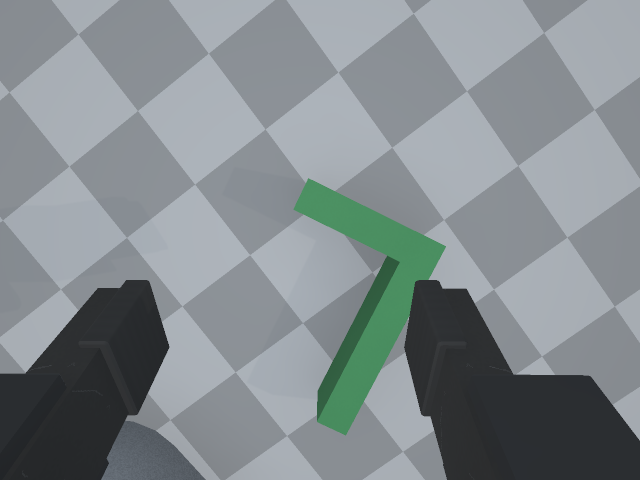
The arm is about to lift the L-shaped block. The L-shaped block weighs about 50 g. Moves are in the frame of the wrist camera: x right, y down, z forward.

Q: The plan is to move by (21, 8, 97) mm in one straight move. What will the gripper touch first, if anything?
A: The L-shaped block

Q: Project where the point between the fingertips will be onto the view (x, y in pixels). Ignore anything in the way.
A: (340, 293)

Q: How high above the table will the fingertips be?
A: -14 mm

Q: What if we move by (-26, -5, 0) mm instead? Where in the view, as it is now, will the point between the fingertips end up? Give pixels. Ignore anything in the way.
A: (187, 296)

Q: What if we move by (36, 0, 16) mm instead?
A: (404, 304)

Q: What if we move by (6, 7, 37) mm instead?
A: (309, 314)

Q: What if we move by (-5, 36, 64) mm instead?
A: (288, 366)

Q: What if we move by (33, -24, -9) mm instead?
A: (417, 226)

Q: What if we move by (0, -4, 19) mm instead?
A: (290, 289)

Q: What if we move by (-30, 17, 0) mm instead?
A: (175, 378)
